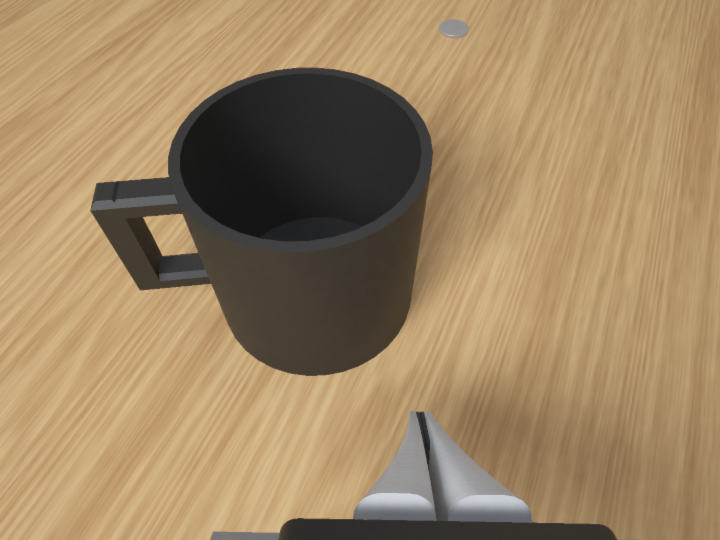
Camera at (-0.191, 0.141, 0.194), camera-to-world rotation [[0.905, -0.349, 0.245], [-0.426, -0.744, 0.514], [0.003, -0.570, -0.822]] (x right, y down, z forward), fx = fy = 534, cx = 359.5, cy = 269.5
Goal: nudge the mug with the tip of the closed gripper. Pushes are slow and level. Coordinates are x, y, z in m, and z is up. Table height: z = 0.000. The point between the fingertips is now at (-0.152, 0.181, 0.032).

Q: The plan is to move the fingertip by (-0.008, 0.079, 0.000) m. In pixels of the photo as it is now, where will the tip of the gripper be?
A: (300, 252)

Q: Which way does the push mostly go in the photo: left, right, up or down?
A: up

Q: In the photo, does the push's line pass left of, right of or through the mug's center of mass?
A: Through it

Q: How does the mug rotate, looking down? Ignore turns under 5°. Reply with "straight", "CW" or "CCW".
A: straight
